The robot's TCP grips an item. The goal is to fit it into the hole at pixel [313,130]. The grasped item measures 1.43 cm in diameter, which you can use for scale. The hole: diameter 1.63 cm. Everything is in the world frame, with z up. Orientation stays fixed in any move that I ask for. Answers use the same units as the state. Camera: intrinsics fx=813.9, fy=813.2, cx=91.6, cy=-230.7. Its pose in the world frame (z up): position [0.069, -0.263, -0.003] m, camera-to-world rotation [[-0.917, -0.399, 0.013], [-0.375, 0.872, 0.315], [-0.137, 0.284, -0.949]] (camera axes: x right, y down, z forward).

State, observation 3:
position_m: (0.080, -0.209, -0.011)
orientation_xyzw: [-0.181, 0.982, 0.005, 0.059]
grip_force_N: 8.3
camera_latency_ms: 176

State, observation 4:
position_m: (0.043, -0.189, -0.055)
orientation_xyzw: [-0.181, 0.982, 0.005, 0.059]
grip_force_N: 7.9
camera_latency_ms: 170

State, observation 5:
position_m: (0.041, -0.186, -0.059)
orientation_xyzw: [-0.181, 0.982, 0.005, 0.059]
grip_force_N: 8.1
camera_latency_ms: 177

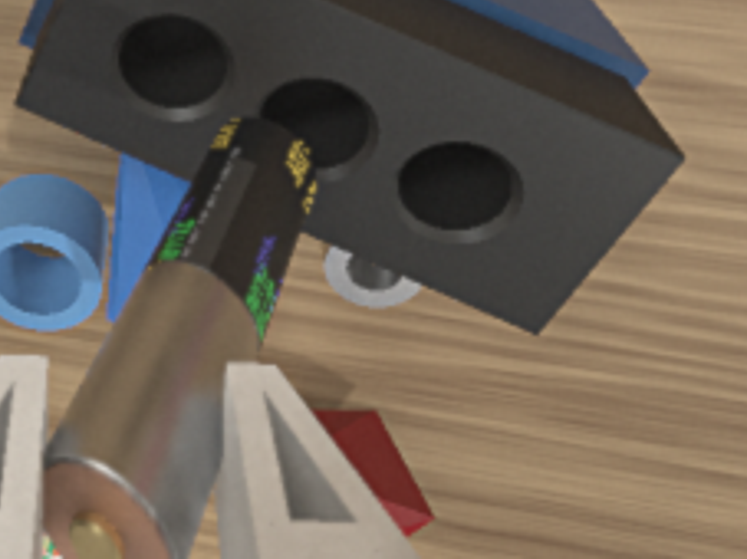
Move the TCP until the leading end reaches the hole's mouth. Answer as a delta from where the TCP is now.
(-0.008, -0.001, -0.010)

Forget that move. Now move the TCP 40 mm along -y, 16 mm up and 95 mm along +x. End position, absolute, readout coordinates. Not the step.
(0.136, -0.226, -0.043)

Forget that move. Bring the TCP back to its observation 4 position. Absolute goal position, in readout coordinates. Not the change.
(0.043, -0.189, -0.055)

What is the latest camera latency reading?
177 ms
